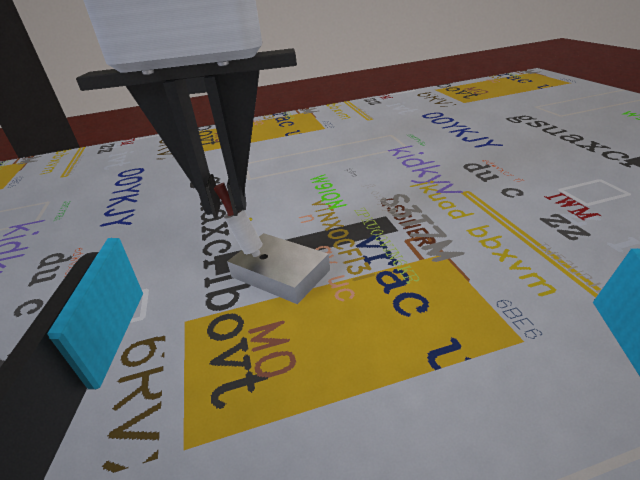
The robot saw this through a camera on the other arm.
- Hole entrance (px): (263, 256)
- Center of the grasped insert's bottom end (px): (256, 254)
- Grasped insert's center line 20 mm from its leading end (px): (241, 227)
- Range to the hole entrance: 25.5 cm
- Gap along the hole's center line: 3 mm
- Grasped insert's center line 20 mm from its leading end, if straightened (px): (250, 228)
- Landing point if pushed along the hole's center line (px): (258, 259)
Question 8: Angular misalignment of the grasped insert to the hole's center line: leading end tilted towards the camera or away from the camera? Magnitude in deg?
13° towards
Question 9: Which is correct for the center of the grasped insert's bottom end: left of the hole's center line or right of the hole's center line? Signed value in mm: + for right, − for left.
-4
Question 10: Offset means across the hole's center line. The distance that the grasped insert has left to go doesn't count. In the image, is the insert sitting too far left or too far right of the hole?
Left
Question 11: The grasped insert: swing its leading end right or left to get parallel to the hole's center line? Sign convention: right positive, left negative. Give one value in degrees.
-15
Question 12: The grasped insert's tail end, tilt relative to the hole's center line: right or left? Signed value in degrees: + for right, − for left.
-15
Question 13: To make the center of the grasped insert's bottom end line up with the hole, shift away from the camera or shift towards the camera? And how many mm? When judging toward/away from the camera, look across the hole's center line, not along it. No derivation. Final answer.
1 mm away
